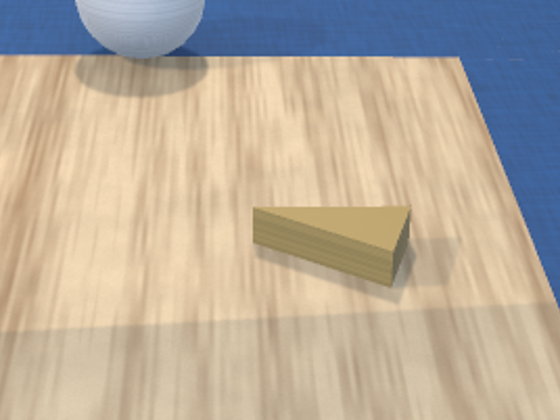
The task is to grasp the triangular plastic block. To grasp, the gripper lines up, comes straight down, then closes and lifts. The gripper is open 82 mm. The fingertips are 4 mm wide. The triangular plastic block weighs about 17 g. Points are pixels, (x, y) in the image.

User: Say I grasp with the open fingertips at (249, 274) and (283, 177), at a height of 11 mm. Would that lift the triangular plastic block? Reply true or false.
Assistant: true
